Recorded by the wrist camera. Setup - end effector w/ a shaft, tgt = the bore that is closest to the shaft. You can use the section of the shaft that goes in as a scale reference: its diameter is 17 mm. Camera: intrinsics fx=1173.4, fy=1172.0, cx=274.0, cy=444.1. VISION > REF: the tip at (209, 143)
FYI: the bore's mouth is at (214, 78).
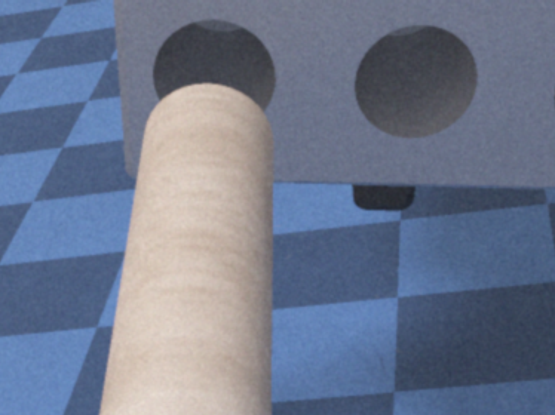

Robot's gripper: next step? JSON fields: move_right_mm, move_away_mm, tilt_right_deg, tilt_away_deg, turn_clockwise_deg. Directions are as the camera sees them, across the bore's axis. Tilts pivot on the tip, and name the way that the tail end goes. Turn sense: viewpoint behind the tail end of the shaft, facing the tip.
{"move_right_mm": 0.0, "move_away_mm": 0.0, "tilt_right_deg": 0, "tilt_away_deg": 0, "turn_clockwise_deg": 0}
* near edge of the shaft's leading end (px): (213, 84)
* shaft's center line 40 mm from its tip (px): (192, 338)
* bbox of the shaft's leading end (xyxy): [144, 84, 273, 198]
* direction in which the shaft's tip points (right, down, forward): [0.00, -0.71, 0.71]
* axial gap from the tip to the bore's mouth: 18 mm
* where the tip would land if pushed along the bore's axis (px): (214, 78)
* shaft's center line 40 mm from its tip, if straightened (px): (193, 338)
